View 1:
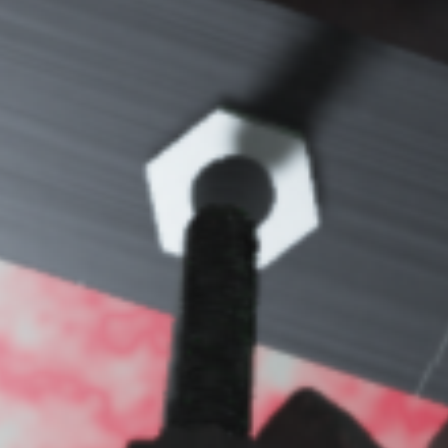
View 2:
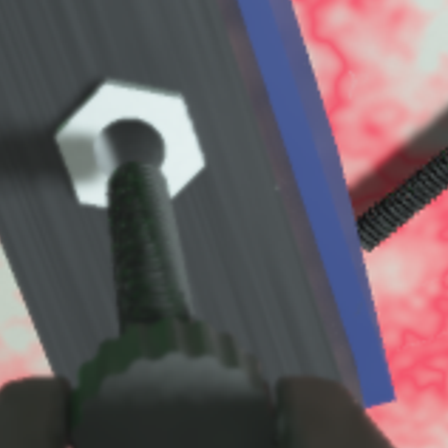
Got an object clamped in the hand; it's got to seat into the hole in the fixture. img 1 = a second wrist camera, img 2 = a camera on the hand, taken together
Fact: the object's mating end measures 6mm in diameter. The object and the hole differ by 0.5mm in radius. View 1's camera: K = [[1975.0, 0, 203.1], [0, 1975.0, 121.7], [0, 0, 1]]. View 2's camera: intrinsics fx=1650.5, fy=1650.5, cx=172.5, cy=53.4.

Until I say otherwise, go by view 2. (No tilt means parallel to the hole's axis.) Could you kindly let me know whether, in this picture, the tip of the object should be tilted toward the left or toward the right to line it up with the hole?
The tip should be tilted toward the right.
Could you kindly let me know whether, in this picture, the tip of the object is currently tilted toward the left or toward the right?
The tip is tilted toward the left.
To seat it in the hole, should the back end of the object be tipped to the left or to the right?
left
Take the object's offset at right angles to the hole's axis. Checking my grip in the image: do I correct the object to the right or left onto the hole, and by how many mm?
Left, 1 mm
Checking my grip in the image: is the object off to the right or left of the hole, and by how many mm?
Right, 1 mm
